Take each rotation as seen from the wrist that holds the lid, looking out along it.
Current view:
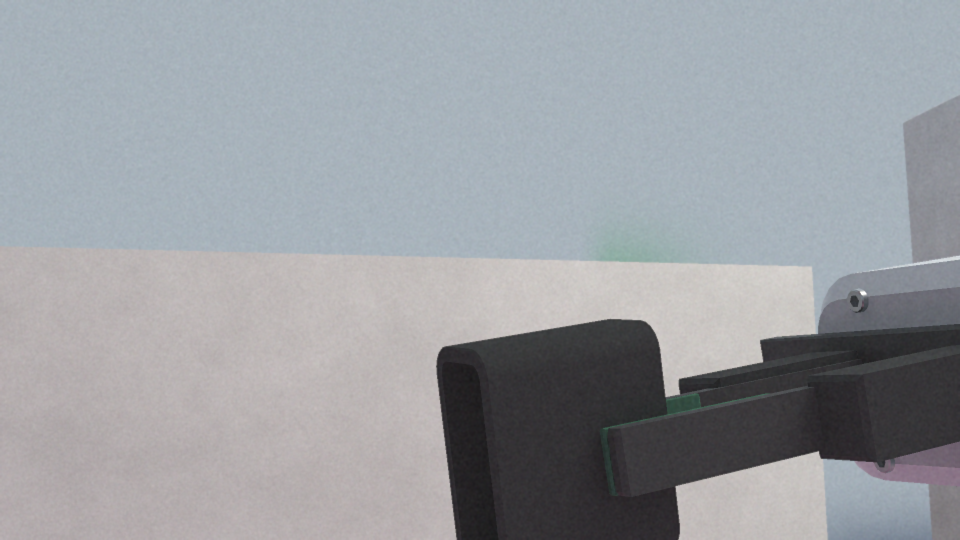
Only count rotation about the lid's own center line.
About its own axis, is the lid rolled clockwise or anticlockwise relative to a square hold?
anticlockwise
